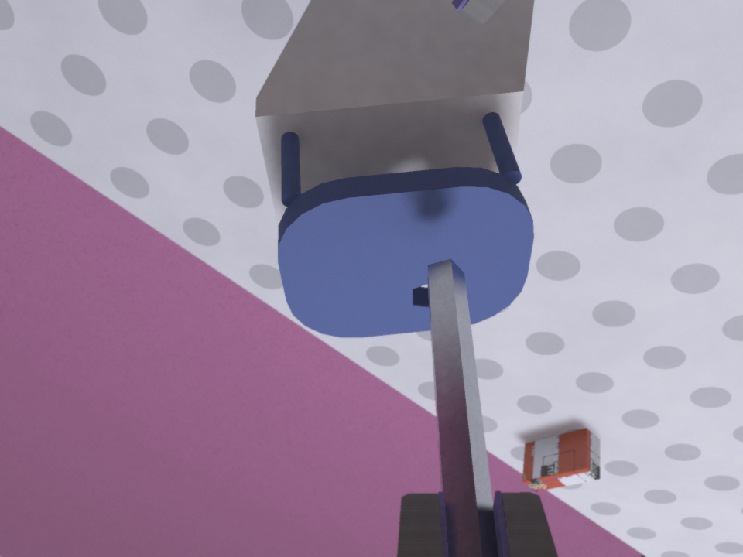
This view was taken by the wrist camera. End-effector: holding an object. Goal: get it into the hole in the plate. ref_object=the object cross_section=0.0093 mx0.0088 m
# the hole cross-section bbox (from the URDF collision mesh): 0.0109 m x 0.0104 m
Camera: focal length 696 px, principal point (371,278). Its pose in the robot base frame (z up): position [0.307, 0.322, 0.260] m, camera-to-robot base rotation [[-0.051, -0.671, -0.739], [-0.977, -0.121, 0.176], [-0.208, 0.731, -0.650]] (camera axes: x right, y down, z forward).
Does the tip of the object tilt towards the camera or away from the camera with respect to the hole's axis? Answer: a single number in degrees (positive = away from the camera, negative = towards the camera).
6
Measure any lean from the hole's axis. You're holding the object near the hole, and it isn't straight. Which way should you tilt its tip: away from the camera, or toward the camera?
toward
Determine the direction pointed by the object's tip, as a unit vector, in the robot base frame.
[-0.09, 0.20, -0.98]
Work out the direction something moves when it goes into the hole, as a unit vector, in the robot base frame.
[0.00, 0.30, -0.96]
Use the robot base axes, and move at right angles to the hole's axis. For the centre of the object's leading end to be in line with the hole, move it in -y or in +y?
+y
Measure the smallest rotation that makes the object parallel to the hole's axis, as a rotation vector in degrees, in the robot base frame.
[6, -5, -1]
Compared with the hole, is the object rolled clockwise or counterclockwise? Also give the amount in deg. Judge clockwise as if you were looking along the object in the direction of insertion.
1 deg clockwise
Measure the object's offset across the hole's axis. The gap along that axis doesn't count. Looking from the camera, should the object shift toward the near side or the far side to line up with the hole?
Far side
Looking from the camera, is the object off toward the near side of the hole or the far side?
Near side
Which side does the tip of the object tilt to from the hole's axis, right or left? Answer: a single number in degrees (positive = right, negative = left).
5
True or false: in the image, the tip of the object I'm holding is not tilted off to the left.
True
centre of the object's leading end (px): (444,273)
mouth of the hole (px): (429,295)
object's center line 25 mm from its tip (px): (451,352)
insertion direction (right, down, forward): [-0.09, -0.73, 0.67]
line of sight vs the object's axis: 43 deg
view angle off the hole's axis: 50 deg
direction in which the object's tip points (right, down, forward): [0.01, -0.68, 0.73]
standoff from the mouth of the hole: 14.2 mm
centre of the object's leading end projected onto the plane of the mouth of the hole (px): (435,232)
